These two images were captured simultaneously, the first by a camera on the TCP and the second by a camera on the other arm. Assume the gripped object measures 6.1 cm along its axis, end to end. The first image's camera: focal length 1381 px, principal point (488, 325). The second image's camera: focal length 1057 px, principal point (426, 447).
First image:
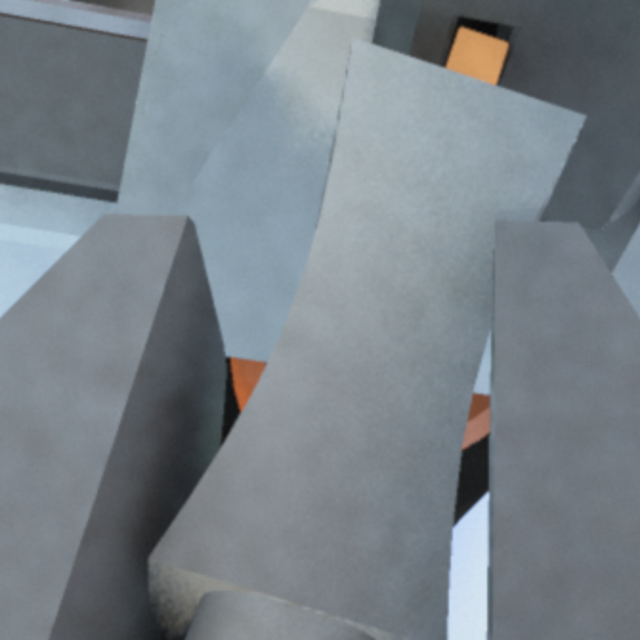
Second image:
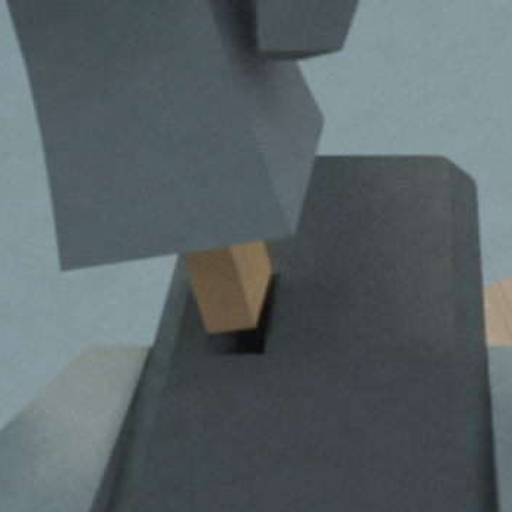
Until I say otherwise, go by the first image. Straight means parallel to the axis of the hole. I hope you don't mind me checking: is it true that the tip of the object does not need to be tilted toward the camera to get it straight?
No

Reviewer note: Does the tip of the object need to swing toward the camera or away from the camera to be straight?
The tip needs to swing 10° toward the camera.

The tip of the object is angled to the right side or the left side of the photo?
It is angled to the right side.

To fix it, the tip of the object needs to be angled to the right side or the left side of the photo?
It needs to be angled to the left side.

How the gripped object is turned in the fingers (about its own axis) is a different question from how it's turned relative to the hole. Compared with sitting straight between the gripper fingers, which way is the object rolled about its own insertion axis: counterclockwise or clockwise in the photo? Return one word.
clockwise

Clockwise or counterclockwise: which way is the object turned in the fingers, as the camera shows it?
clockwise
